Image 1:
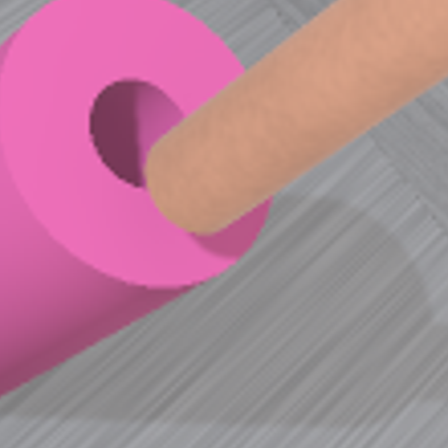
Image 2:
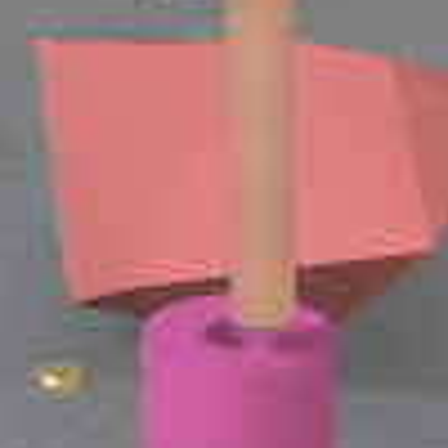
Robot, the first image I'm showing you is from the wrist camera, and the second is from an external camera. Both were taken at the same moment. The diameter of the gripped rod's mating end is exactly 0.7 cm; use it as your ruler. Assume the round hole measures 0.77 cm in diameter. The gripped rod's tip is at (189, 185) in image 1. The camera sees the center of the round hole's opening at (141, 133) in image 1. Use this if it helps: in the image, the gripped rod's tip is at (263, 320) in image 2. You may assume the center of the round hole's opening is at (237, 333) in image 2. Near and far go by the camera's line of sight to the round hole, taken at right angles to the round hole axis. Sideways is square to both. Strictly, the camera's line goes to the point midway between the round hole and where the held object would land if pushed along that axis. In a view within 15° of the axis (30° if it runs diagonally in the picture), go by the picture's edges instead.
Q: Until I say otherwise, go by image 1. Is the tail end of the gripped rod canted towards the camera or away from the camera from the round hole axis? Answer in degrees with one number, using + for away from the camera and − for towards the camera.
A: +1
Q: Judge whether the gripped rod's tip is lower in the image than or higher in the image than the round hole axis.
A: lower
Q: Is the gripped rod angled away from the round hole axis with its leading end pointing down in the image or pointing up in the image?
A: down
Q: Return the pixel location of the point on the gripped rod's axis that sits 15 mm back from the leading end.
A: (314, 94)
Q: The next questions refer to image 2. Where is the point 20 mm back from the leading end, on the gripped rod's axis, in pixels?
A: (260, 143)
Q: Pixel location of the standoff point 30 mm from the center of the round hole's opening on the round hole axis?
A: (238, 72)
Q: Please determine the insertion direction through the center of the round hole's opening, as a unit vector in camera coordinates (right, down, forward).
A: [-0.03, 0.84, 0.54]
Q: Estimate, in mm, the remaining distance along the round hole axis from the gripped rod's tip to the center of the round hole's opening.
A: 3.4 mm
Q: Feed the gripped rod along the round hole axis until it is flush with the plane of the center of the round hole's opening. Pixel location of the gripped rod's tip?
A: (263, 349)
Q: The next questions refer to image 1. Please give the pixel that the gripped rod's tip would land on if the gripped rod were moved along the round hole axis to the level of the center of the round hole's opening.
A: (163, 202)
